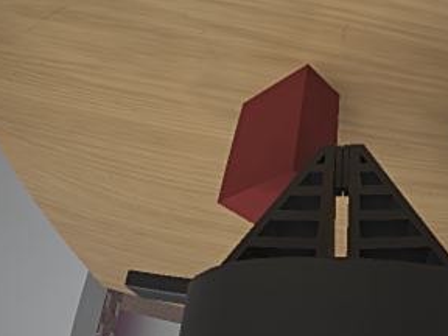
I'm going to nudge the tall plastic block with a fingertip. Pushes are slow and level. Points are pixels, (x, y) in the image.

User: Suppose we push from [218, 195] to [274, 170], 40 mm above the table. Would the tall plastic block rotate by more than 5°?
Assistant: Yes.
